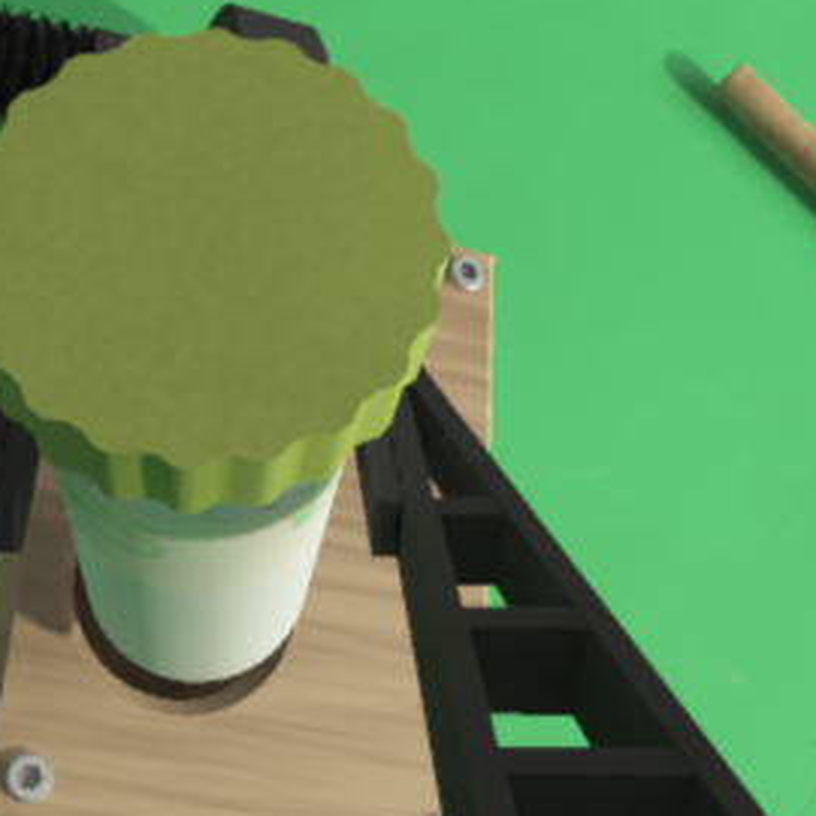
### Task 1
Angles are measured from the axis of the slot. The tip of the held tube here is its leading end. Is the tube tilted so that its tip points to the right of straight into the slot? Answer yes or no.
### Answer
yes
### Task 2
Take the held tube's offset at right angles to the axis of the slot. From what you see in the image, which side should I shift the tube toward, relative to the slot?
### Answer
The right
